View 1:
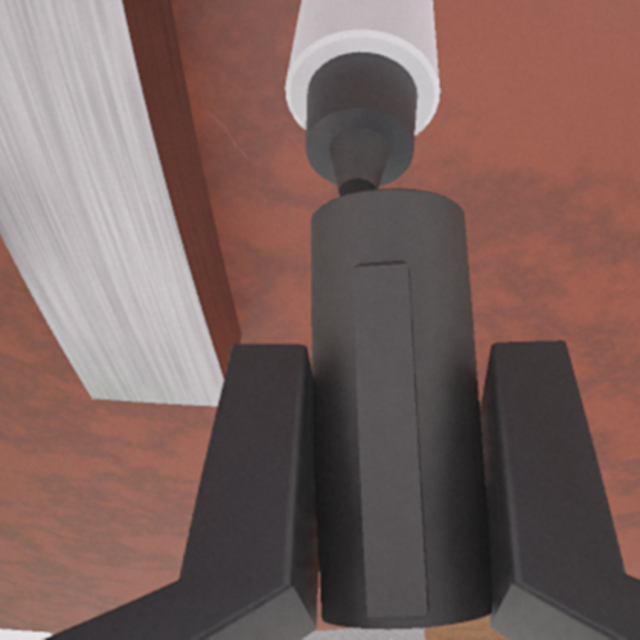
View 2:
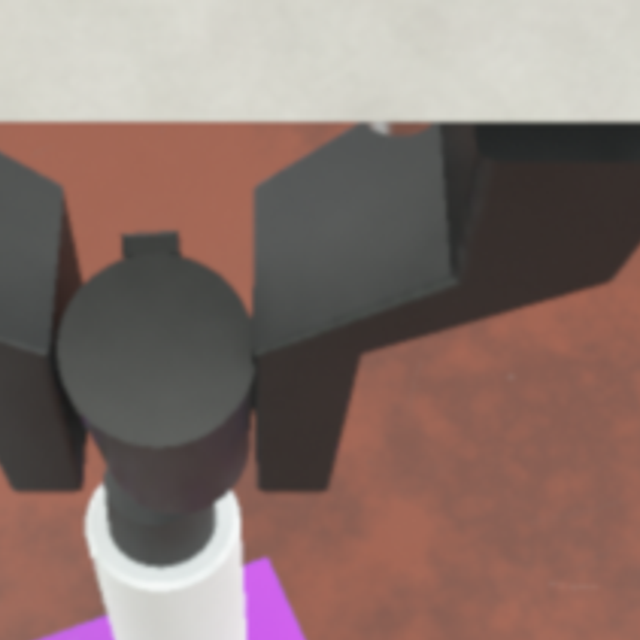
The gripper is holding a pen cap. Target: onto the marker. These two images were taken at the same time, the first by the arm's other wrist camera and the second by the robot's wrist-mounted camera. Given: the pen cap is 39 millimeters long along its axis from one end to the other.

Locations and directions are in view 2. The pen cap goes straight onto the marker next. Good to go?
Not yet. Tilt the pen cap's back end 21° away from the camera, pivoting on its leading end. Move the pen cap 3 mm left and 1 mm away from the camera. Then slide it straight on.
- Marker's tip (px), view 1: x=357, y=192
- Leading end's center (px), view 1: x=387, y=218
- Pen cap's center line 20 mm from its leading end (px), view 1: x=396, y=415
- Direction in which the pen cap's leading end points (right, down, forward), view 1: [-0.05, -0.92, 0.38]
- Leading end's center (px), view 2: x=176, y=442
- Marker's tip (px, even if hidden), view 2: x=150, y=449
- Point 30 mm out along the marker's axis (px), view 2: x=122, y=274
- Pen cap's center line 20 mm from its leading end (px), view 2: x=168, y=401
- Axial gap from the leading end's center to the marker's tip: 3 mm
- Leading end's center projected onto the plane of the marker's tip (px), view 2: x=178, y=456
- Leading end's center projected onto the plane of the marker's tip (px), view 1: x=387, y=198
